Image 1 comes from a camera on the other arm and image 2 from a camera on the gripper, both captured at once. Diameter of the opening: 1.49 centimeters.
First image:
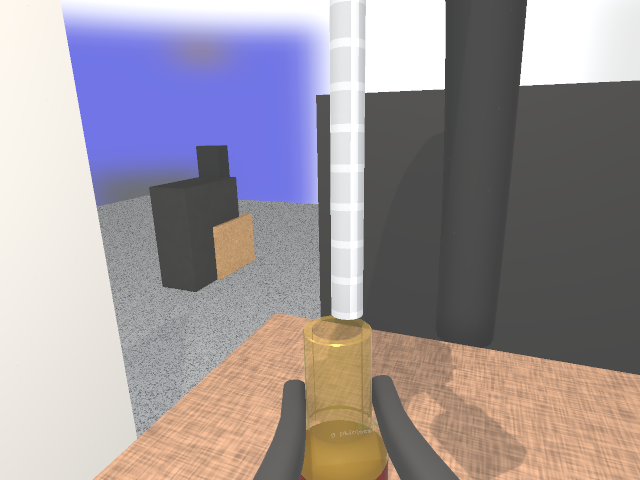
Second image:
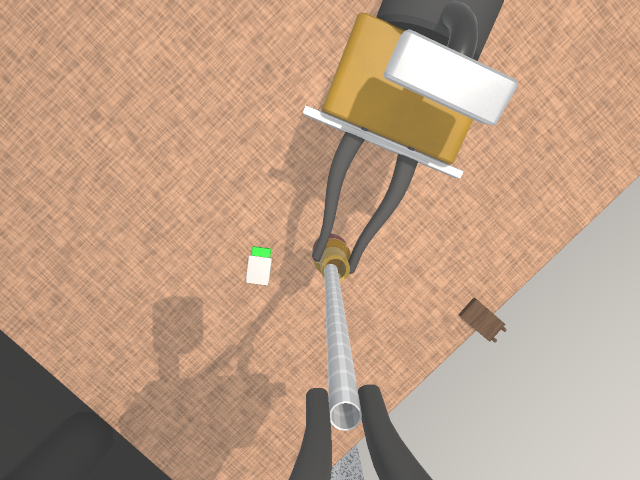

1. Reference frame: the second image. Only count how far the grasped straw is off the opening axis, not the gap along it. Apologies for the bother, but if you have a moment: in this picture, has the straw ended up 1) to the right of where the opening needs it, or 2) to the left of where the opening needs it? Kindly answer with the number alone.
2
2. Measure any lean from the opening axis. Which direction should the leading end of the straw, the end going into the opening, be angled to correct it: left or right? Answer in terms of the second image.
left
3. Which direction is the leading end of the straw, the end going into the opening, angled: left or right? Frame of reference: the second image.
right
